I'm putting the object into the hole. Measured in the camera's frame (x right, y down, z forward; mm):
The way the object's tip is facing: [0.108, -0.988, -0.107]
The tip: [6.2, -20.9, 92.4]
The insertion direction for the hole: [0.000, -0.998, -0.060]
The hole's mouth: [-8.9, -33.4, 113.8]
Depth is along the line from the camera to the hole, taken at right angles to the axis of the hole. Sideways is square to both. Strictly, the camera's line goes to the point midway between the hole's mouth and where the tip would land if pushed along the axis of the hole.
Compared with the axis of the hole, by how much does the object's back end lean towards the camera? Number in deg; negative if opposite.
-3
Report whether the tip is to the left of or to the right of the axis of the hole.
Right
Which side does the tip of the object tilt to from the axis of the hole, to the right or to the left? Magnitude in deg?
Right, 6°
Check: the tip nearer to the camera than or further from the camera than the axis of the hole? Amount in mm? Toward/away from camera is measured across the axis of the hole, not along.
Nearer, 22.2 mm
